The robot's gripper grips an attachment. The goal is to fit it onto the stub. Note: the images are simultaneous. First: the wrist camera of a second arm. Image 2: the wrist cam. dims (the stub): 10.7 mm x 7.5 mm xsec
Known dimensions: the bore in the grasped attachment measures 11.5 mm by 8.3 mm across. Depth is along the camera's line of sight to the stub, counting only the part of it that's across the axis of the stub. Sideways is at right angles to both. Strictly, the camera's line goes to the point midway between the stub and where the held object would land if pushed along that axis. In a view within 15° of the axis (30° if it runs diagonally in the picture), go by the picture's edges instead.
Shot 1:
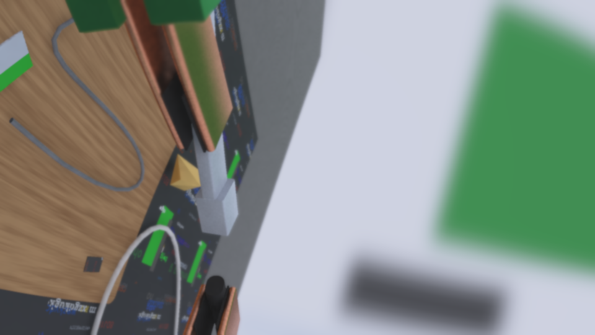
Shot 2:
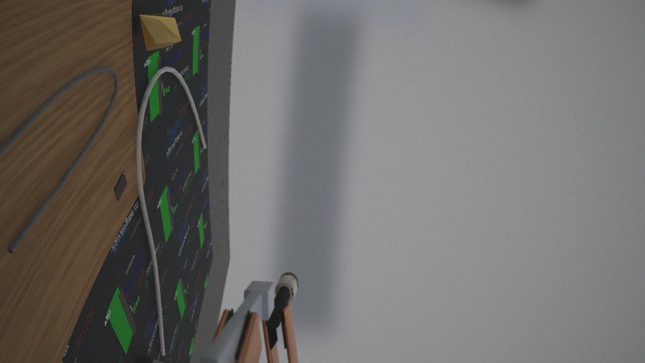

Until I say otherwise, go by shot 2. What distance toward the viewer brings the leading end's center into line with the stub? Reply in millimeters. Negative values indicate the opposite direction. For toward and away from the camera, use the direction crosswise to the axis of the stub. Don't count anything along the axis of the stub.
-17.3
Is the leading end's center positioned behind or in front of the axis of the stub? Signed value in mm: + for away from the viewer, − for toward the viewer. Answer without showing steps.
-17.3
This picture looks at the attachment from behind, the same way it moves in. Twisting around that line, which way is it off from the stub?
Clockwise.
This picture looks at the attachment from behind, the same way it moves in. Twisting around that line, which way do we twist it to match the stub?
Counterclockwise.
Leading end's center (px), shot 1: [220, 222]
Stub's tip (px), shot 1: [214, 285]
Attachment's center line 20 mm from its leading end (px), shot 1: [214, 182]
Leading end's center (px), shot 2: [263, 294]
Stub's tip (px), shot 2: [272, 320]
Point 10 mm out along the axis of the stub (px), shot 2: [270, 326]
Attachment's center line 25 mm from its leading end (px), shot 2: [252, 311]
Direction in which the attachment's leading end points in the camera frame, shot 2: [0.03, 0.01, 1.00]
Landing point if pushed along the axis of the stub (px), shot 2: [268, 286]
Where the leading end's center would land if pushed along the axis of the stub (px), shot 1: [224, 249]
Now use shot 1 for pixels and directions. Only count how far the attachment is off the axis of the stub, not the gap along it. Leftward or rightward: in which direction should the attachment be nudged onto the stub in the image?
Leftward
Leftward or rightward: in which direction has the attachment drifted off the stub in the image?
Rightward
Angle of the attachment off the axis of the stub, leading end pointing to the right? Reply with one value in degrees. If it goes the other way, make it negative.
0
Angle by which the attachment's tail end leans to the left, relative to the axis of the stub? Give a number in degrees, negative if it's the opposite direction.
0
